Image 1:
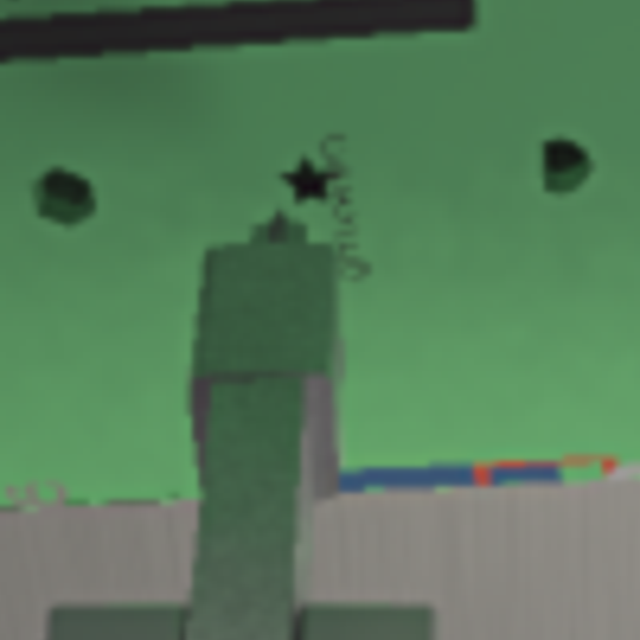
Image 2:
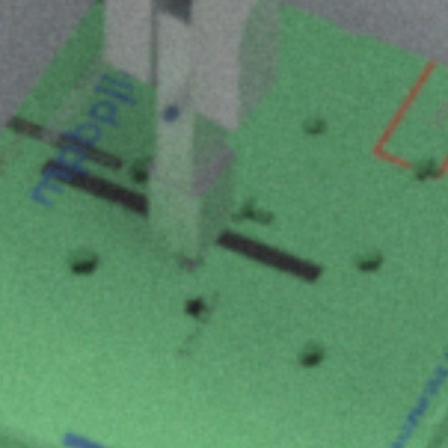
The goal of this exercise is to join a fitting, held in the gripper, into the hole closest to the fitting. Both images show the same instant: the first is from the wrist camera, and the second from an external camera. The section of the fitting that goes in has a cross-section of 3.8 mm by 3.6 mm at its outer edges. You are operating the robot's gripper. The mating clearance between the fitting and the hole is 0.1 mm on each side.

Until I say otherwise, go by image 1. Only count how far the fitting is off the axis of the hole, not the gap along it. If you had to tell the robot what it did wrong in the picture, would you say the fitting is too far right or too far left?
I'd say it's too far left.
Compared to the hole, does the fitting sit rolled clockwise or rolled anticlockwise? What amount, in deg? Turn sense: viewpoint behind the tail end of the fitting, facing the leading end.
Unclear from this view: probably between 28.0° clockwise and 0.0°. A closer look or another angle would help.
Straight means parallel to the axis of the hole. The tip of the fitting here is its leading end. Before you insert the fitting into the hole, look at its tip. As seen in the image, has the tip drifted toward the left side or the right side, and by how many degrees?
The left side, 3.3 degrees
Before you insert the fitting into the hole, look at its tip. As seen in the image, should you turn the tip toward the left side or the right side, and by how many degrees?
The right side, 3.3 degrees
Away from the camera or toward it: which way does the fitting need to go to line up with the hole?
away
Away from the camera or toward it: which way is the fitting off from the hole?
toward
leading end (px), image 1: (281, 231)
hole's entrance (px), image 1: (308, 182)
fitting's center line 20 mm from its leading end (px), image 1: (267, 405)
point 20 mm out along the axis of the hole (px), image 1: (279, 345)
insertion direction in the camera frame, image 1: [0.06, -0.69, 0.72]
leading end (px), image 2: (190, 263)
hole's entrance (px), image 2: (194, 307)
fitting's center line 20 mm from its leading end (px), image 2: (191, 176)
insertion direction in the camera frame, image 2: [0.01, 0.69, 0.72]
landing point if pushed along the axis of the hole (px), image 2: (192, 298)
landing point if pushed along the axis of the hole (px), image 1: (292, 169)
